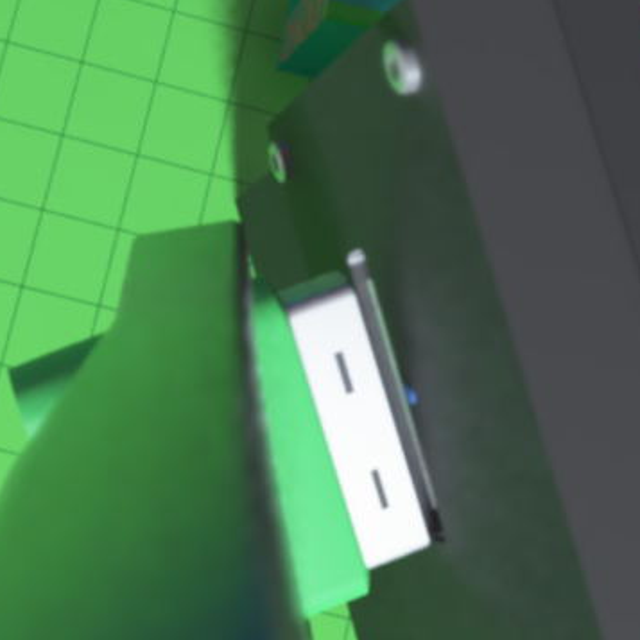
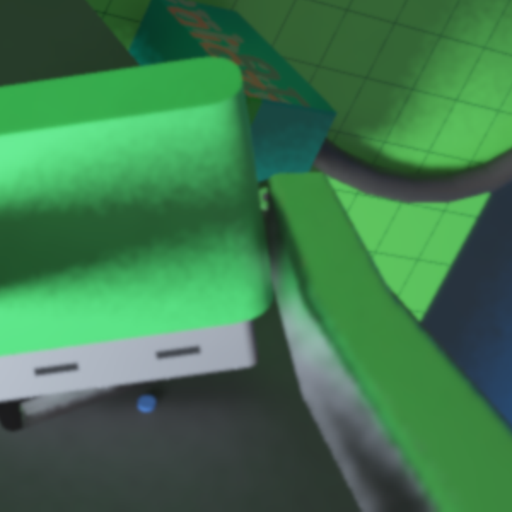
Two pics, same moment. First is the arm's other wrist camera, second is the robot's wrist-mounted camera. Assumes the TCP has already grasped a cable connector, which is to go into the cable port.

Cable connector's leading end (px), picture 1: (384, 408)
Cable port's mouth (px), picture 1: (395, 394)
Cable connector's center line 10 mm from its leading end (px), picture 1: (298, 441)
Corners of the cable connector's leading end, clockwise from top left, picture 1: (336, 266), (353, 284), (432, 548), (413, 522)
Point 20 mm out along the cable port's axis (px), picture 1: (221, 446)
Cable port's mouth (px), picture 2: (124, 368)
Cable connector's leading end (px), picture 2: (121, 365)
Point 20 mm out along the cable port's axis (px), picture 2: (117, 234)
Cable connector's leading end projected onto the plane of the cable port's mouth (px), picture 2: (121, 378)
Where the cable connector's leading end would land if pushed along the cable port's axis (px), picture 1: (401, 403)

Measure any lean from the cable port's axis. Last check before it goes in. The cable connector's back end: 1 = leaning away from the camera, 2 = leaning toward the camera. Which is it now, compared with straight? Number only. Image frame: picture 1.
1

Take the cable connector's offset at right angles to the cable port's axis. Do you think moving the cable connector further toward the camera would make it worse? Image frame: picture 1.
Yes

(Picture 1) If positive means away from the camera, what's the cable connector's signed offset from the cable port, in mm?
-1 mm

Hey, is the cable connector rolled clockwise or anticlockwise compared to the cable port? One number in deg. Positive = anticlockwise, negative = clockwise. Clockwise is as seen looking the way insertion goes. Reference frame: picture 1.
-22

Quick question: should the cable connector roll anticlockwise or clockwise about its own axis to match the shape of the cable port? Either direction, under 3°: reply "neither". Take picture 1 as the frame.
Anticlockwise

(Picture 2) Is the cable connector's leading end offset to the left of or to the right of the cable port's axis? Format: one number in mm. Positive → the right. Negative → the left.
0
